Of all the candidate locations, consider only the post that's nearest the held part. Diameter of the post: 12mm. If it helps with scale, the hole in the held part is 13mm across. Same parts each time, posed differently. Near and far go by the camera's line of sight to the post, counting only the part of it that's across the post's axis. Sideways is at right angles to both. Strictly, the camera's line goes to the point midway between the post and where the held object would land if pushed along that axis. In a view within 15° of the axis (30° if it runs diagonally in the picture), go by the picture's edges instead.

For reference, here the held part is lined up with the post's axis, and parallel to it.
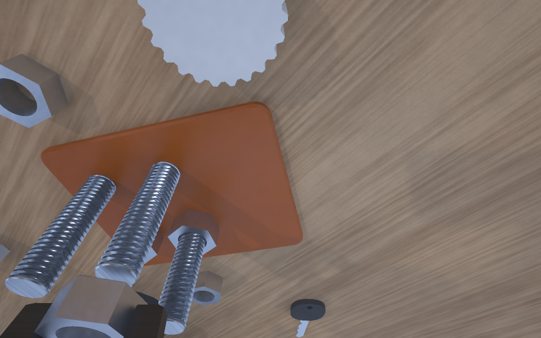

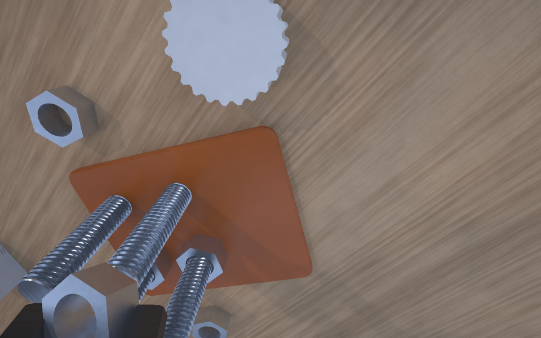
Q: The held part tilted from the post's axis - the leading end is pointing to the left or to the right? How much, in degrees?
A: right, 26 deg
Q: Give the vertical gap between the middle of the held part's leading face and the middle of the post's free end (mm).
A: 7.1 mm

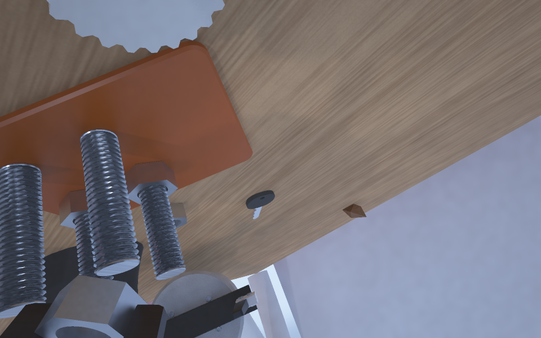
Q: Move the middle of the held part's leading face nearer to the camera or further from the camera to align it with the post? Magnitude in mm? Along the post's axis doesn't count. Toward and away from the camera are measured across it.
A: further, 2.0 mm
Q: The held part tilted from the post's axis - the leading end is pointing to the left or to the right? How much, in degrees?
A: right, 29 deg
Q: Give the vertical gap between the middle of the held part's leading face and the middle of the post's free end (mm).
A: 7.1 mm

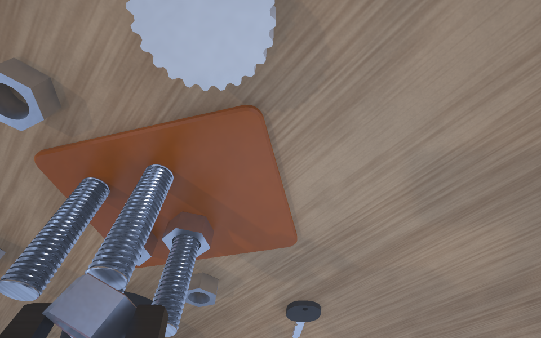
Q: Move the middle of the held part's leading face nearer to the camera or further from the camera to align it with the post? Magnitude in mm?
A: further, 3.4 mm
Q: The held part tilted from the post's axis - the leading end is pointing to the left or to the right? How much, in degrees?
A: right, 17 deg
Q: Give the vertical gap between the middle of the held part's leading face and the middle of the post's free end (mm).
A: 5.7 mm

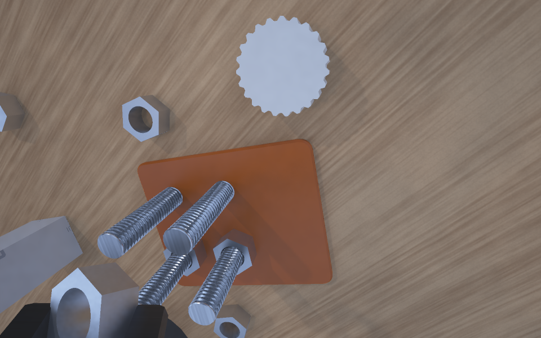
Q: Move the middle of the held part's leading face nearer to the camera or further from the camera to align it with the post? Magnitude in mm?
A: nearer, 1.1 mm
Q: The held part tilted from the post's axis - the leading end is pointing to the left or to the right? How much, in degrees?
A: right, 29 deg
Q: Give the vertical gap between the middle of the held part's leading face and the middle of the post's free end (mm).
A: 30.2 mm

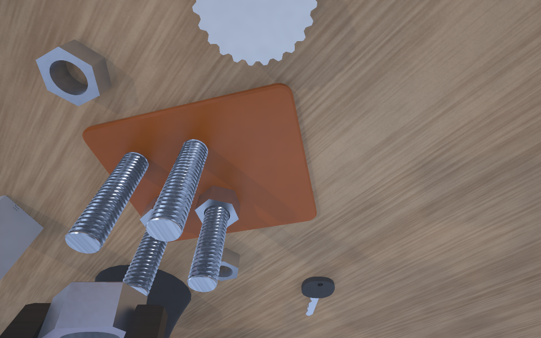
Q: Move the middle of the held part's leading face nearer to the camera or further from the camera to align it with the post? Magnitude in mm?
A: nearer, 4.8 mm
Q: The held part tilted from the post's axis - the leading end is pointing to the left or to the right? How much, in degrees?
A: left, 11 deg
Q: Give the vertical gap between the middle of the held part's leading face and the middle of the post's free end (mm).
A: 21.9 mm

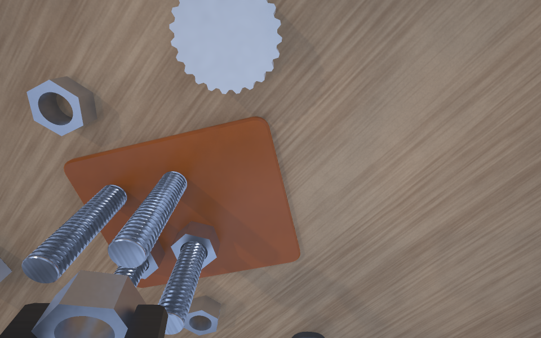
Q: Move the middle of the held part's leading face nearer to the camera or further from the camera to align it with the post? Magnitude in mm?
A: nearer, 1.9 mm
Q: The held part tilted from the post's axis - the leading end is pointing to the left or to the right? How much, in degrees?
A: left, 6 deg
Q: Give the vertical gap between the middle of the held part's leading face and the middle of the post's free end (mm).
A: 14.1 mm

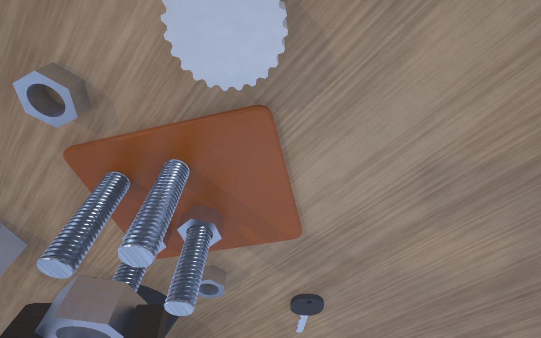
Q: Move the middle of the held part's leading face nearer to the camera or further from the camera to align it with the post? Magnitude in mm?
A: further, 3.6 mm
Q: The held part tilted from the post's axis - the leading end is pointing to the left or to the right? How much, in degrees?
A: left, 1 deg
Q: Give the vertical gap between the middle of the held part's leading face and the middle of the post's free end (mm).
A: 15.8 mm
